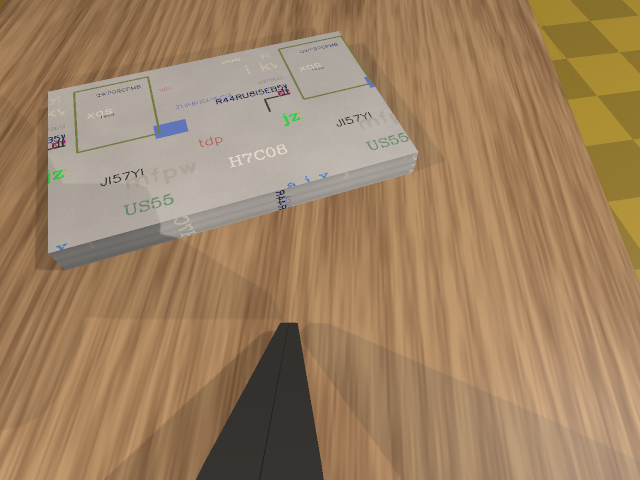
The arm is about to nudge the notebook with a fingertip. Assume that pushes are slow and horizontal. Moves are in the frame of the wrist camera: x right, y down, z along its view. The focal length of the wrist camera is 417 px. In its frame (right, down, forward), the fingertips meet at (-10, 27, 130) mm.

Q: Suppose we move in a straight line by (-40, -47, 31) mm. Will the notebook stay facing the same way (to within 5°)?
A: No.

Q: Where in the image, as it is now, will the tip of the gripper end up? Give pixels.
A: (190, 188)

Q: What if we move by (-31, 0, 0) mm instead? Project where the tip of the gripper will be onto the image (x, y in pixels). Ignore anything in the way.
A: (191, 327)

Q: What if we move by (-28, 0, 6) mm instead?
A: (206, 322)

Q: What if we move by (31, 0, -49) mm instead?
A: (432, 380)
